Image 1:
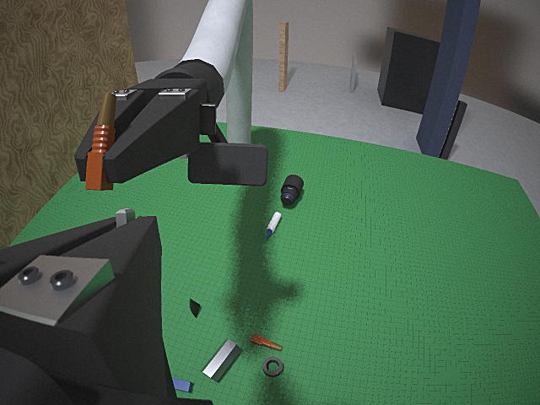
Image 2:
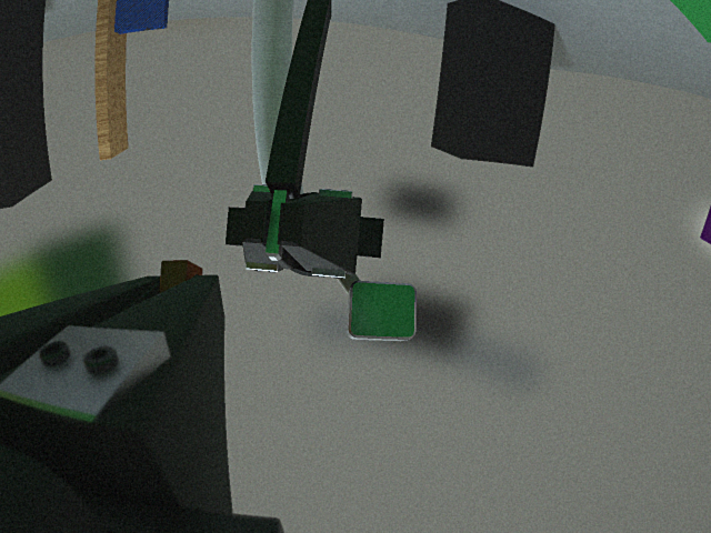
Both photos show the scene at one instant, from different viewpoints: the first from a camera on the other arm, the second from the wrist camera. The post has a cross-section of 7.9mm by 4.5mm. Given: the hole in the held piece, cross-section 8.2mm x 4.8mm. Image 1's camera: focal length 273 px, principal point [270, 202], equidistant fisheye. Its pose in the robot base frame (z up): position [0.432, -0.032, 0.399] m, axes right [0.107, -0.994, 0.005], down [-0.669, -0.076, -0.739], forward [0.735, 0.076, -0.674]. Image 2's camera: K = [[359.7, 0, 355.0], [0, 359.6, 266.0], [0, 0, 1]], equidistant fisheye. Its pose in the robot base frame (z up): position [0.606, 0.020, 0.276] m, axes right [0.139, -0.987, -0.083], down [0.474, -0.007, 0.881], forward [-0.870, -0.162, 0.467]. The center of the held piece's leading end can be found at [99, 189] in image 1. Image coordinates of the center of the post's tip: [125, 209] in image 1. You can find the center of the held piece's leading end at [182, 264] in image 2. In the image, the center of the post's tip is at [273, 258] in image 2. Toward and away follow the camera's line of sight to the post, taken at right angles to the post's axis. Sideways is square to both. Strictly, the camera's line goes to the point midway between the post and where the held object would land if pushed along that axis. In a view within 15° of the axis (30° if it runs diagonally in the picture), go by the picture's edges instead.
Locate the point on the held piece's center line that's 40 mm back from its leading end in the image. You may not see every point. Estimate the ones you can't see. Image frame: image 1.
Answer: [108, 106]
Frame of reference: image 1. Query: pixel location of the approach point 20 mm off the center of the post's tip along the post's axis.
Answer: [123, 156]
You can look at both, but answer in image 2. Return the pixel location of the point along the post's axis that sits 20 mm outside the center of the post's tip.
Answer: [266, 315]
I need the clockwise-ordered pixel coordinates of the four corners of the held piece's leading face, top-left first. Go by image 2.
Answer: [160, 260], [187, 259], [203, 268], [178, 268]
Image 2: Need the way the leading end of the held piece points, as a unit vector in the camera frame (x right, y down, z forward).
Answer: [-0.02, -0.98, 0.21]
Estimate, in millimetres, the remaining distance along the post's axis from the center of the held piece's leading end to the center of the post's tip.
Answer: 8.1 mm
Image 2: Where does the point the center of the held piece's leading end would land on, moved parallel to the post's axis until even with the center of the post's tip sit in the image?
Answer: [187, 239]
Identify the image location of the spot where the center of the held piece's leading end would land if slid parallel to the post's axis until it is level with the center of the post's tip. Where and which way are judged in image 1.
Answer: [100, 207]
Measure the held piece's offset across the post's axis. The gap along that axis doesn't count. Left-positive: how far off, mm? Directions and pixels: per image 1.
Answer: 10.9 mm
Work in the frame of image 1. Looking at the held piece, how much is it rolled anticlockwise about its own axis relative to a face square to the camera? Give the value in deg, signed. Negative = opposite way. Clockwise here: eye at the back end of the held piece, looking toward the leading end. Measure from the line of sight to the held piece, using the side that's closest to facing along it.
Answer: -32
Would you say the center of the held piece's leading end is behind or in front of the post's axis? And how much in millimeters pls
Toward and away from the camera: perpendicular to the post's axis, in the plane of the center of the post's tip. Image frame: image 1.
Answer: Behind, 29.7 mm
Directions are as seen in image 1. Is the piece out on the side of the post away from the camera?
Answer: Yes
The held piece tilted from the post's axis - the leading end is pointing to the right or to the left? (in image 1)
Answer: Left
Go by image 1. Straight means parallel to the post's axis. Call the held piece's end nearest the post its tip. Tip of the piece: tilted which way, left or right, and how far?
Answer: 6° to the left
